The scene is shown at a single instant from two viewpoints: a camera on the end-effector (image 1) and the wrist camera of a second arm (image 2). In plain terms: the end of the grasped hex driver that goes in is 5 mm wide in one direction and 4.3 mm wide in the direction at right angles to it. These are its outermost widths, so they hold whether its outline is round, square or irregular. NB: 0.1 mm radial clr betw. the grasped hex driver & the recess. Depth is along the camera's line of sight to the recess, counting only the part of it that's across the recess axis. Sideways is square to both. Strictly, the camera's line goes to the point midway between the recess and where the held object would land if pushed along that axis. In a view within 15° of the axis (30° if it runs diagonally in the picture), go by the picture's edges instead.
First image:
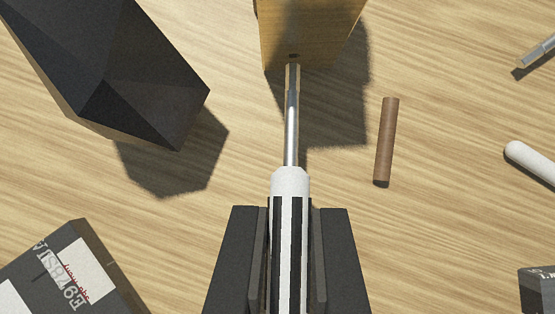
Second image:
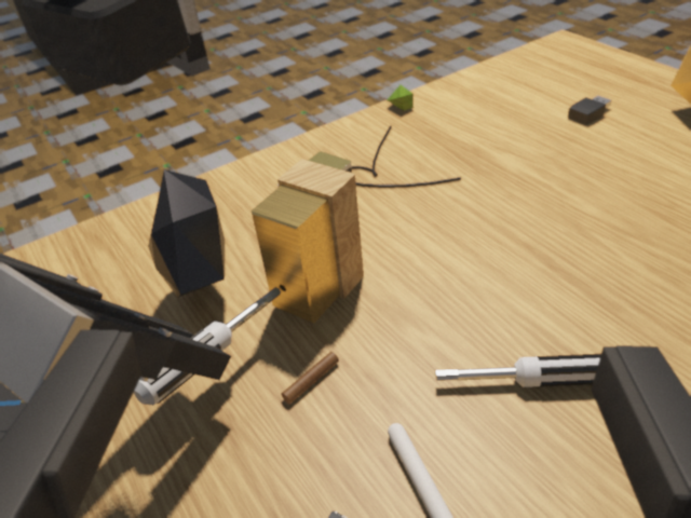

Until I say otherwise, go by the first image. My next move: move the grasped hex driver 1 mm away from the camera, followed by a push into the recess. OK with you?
Not yet. Tilt the grasped hex driver's back end 4° right and 5° away from the camera, pivoting on its tip. Twist it 2° clockwise, as seen from its back end. Then make that move, and guide it straight in.
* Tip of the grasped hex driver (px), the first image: (293, 64)
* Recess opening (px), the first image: (293, 55)
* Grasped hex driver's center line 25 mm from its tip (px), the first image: (291, 134)
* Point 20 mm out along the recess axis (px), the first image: (296, 112)
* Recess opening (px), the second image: (282, 288)
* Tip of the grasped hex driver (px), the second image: (278, 290)
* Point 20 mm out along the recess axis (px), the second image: (258, 312)
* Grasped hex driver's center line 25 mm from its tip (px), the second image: (243, 317)
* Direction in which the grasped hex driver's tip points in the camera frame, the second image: [0.61, -0.49, 0.62]
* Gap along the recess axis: 3 mm
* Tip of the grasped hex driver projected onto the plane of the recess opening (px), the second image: (281, 286)
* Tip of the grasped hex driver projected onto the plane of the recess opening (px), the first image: (292, 55)
